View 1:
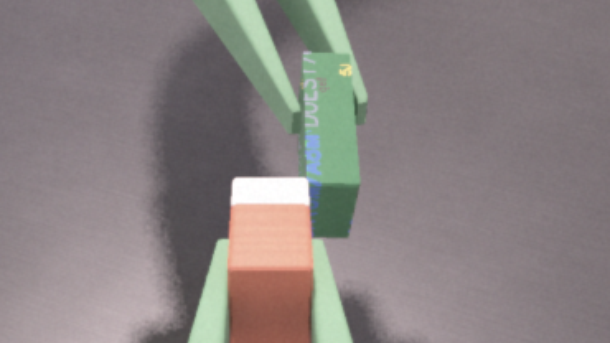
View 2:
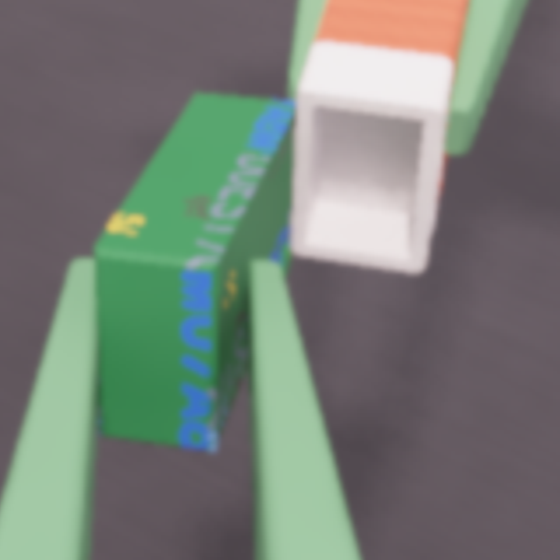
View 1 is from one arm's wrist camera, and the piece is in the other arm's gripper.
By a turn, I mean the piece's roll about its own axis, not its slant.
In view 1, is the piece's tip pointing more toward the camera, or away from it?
Toward

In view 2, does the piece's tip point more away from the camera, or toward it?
Away
